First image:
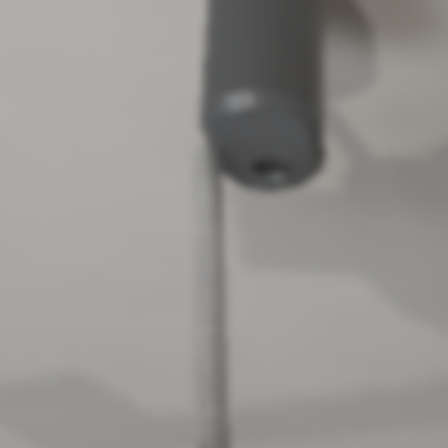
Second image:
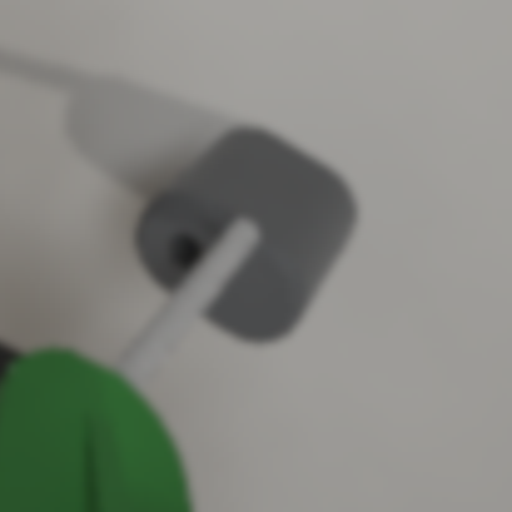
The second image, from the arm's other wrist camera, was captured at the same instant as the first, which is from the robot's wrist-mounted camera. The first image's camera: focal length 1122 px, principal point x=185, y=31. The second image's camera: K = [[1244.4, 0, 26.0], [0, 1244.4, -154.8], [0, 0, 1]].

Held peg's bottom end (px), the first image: x=207, y=151
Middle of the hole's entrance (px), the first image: x=270, y=169
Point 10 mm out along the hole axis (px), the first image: x=269, y=229
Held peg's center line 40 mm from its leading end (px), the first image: x=212, y=422
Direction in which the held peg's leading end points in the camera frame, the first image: [0.00, -0.80, 0.60]
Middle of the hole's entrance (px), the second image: x=183, y=251
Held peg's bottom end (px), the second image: x=245, y=232
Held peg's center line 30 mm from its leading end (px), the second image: x=166, y=330
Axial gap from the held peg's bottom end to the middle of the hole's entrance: 0.3 mm
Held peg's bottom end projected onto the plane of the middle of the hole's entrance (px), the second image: x=245, y=232
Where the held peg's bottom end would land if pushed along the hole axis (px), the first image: x=207, y=150
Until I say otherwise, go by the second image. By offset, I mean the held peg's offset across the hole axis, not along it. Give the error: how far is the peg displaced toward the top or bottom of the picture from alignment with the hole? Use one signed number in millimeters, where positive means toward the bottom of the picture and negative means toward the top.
-4.9 mm
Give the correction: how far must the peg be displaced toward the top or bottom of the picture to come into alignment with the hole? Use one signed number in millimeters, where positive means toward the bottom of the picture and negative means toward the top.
+4.9 mm
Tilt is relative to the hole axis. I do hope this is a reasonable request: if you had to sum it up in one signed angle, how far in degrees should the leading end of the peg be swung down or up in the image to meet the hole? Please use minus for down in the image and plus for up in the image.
-3°
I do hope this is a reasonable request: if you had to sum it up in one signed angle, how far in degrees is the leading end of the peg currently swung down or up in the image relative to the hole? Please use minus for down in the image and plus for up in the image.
+3°
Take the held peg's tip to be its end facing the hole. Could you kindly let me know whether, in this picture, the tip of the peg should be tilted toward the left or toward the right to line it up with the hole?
The tip should be tilted toward the left.
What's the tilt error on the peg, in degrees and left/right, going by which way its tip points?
2° right
